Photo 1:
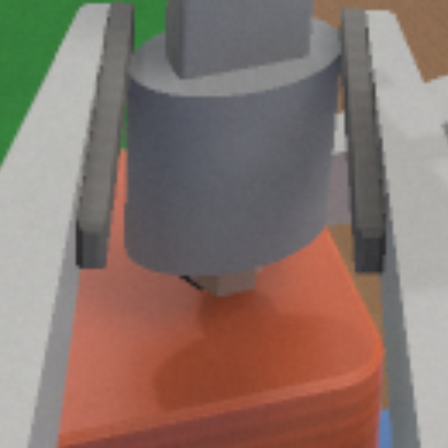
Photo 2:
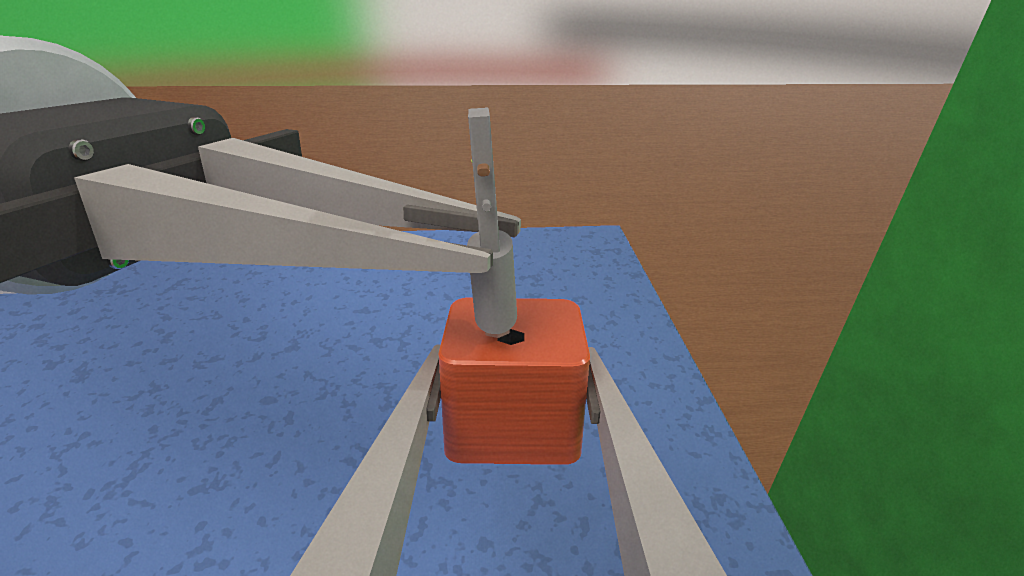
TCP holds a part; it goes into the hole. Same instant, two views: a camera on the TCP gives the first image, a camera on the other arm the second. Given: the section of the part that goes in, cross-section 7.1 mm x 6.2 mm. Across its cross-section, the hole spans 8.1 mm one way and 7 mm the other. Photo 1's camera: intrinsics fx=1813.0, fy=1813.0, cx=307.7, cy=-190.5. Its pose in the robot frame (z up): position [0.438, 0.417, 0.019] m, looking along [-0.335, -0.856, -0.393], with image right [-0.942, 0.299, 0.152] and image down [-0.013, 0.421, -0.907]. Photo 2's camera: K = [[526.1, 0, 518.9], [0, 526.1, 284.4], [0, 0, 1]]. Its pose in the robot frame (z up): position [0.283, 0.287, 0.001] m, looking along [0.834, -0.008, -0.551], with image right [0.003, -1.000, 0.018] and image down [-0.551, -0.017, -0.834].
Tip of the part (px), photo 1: [224, 270]
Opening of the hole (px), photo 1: [212, 262]
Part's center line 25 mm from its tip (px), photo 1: [237, 47]
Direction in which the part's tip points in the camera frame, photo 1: [-0.07, 0.87, 0.49]
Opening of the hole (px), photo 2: [511, 336]
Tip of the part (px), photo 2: [497, 331]
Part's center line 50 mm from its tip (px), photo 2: [480, 133]
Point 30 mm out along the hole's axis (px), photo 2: [512, 227]
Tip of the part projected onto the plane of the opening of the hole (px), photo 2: [497, 337]
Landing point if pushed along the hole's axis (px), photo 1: [224, 286]
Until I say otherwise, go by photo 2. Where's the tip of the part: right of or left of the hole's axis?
Left
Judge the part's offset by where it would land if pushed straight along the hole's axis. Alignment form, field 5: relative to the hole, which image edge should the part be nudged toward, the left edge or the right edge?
Right edge
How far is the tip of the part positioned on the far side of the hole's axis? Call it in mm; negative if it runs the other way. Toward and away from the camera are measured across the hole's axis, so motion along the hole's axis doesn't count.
0
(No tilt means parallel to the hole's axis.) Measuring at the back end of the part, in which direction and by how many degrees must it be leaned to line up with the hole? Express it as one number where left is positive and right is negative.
-4°
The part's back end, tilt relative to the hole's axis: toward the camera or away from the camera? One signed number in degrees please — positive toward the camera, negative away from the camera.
+1
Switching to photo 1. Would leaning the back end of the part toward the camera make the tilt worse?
Yes
